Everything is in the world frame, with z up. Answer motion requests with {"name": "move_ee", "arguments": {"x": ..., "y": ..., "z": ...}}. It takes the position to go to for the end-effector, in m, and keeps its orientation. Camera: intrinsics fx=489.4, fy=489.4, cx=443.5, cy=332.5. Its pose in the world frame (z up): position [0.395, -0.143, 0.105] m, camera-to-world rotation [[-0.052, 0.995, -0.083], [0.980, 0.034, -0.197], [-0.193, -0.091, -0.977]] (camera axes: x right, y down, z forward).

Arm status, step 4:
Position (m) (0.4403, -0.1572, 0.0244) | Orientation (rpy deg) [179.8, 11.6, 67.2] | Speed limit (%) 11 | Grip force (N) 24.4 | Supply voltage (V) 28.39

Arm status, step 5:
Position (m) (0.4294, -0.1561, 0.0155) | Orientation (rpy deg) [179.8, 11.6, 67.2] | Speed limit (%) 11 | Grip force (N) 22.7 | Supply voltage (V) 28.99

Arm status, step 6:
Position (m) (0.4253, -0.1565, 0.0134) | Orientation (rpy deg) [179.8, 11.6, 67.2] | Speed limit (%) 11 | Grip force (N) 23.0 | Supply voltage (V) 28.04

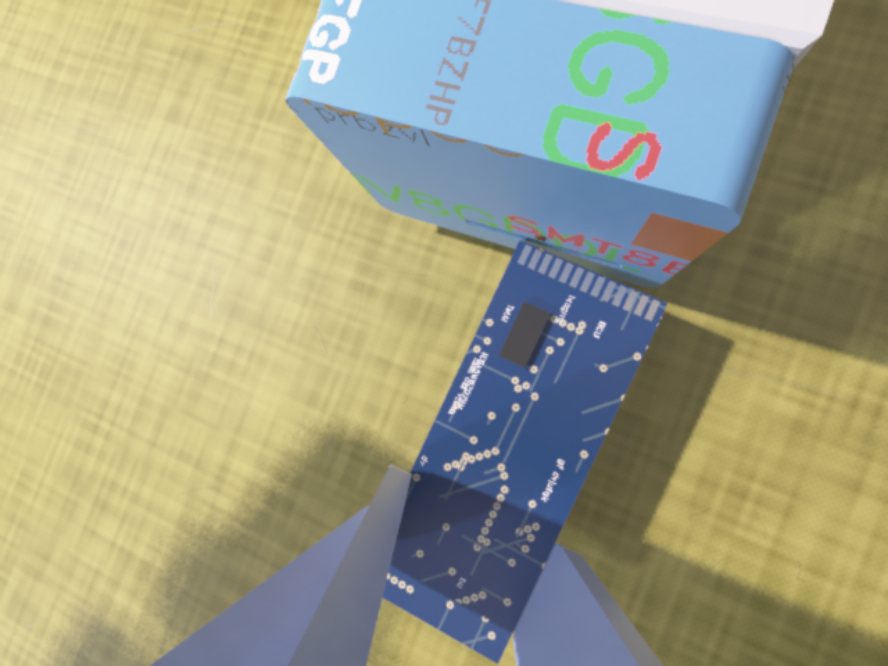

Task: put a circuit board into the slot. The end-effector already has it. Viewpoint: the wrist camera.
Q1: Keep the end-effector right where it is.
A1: {"name": "move_ee", "arguments": {"x": 0.4253, "y": -0.1565, "z": 0.0134}}
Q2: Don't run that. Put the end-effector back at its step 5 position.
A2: {"name": "move_ee", "arguments": {"x": 0.4294, "y": -0.1561, "z": 0.0155}}
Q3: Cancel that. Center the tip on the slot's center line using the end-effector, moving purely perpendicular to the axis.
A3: {"name": "move_ee", "arguments": {"x": 0.4224, "y": -0.1660, "z": 0.0150}}
